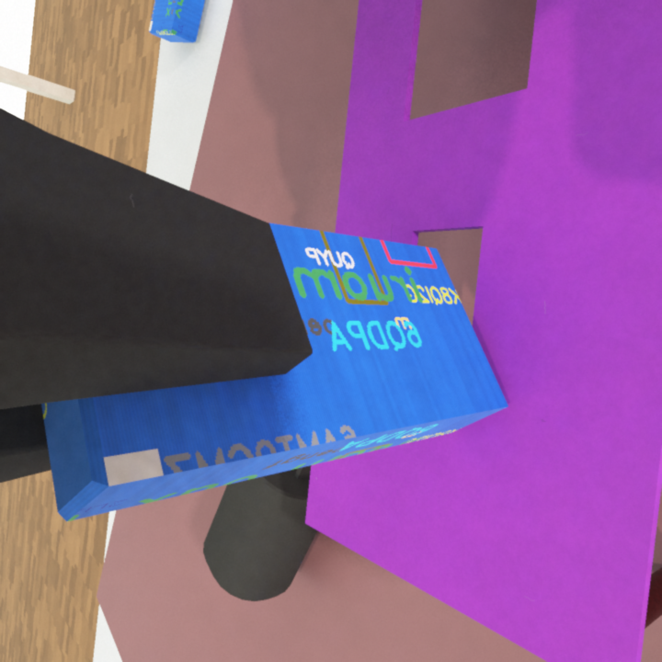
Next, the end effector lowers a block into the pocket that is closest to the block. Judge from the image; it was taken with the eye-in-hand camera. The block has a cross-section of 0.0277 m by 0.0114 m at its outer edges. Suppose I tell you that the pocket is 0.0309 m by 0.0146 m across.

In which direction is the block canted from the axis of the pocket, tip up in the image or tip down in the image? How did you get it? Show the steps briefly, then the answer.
Tip at (446, 339)
20 mm back along its center line: (360, 342)
If it were straight, that would be at (358, 332)
The difference has a component of 9.8 px down in the image
At about 7.22 px/mm, that's 9.8 / 7.22 = 1.4 mm
Its rear end leans asin(1.4 / 20) = 4° that way, so its tip points up in the image
=> up

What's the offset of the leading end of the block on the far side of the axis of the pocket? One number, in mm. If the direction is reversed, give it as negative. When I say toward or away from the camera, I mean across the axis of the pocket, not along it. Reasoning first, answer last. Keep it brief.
Tip at (446, 339), pocket at (436, 319)
Gap along the axis ≈ 1.1 mm
Pushed straight in, it lands at (451, 340)
Its miss has a component of 17.2 px closer to the camera
Scale that way ≈ 4.86 px/mm
Offset = 17.2 / 4.86 = 3.5 mm
=> -3.5

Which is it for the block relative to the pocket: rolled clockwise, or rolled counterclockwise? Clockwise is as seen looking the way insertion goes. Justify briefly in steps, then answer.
Across its tip, its midline runs from (417, 271) to (479, 414)
Matched to the pocket, that would run from (452, 259) to (441, 418)
So it's rolled about 32° counterclockwise
=> counterclockwise

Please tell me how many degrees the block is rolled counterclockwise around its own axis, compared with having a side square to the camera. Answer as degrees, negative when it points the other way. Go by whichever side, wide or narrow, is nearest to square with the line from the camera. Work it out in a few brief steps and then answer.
Across its tip, its midline runs from (417, 271) to (479, 414)
Square to the camera, that would run from (443, 260) to (450, 419)
So it's rolled about 25° counterclockwise
=> 25

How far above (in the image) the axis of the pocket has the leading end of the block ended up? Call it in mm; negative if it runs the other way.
-3.1

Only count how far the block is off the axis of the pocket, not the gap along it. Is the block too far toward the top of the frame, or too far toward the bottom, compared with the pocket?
Too far toward the bottom
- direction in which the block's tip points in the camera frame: [0.74, -0.01, 0.68]
